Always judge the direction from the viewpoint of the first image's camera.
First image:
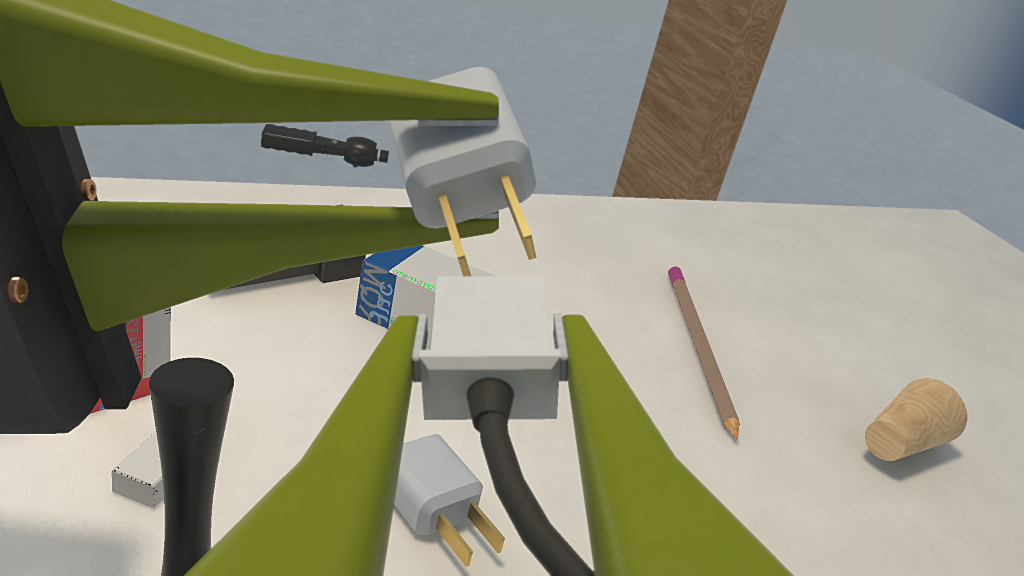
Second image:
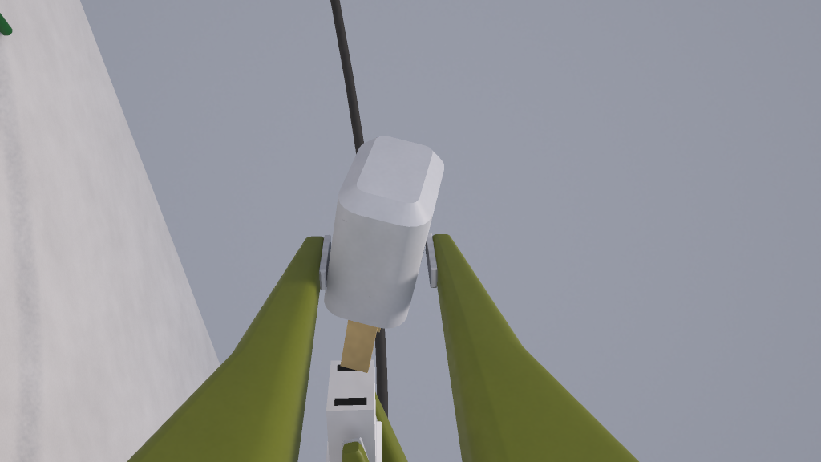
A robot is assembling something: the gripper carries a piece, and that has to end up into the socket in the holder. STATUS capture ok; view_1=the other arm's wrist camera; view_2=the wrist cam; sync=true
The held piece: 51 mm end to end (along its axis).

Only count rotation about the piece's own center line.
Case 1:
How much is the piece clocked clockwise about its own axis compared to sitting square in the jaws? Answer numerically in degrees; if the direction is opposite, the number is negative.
-12.8
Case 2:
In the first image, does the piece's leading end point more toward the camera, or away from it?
toward
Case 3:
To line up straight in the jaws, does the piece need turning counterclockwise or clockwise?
clockwise
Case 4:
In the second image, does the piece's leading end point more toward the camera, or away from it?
away
